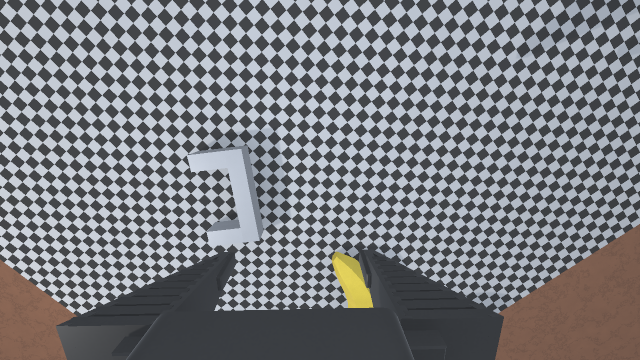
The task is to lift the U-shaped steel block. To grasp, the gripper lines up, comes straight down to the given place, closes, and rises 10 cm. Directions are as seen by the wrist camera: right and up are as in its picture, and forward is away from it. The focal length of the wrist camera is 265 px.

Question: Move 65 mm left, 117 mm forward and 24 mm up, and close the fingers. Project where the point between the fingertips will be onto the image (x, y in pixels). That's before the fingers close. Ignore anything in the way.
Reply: [238, 195]

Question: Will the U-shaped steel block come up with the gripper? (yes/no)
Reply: yes

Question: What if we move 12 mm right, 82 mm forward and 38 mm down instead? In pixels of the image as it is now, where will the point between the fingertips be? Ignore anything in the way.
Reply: [320, 274]

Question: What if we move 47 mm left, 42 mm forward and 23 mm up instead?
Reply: [231, 203]
